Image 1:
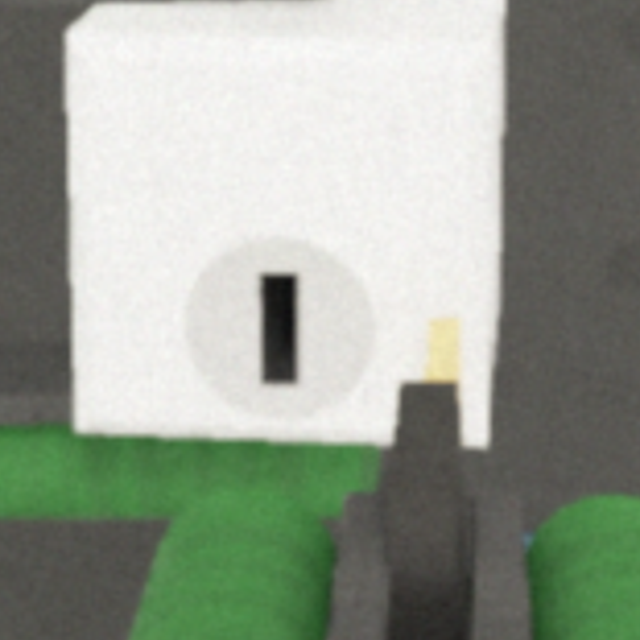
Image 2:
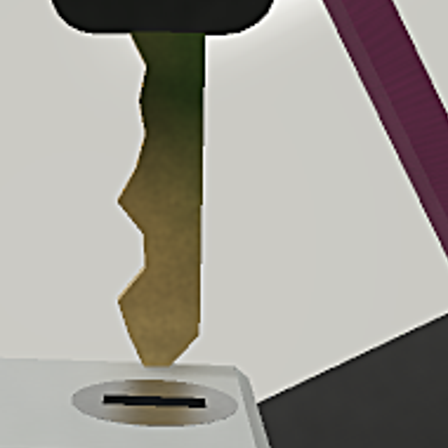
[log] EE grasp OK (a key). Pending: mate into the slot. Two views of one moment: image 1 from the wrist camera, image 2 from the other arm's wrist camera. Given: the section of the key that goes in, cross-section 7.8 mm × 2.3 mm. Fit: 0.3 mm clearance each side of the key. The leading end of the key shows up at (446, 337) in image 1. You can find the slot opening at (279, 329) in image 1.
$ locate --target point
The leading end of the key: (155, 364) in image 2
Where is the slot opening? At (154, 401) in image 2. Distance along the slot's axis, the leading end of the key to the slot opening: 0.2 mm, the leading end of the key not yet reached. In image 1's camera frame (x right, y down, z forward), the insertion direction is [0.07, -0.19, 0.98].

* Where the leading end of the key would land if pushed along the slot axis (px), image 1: (447, 336)
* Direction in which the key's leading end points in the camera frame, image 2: [-0.01, 0.99, 0.11]
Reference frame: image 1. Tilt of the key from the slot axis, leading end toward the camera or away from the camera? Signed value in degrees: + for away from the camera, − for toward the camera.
1
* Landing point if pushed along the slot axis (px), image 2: (155, 366)
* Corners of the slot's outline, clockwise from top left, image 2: (104, 395), (204, 398), (206, 408), (102, 404)
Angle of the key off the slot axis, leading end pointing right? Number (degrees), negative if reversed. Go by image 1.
-2
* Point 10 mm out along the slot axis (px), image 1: (259, 383)
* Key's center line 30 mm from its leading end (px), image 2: (160, 37)
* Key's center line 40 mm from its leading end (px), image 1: (433, 612)
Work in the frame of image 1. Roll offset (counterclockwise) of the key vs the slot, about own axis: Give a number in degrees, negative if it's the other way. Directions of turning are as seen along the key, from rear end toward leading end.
3
